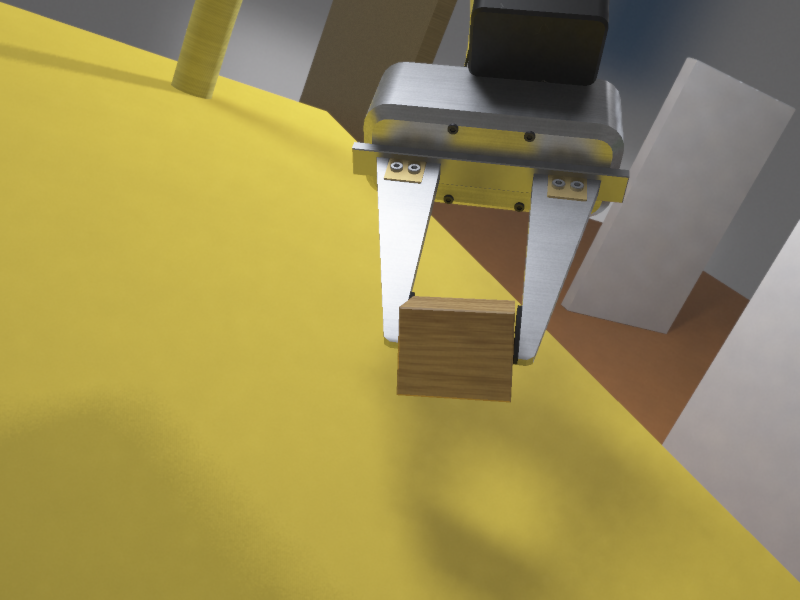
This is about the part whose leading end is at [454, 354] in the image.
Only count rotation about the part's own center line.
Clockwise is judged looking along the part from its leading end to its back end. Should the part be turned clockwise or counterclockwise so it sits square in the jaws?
Clockwise
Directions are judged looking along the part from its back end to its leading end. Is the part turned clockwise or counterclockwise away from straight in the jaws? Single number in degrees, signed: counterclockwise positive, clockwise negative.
-5
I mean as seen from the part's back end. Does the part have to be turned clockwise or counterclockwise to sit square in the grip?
Counterclockwise
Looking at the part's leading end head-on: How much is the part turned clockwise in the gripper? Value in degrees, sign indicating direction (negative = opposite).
-5
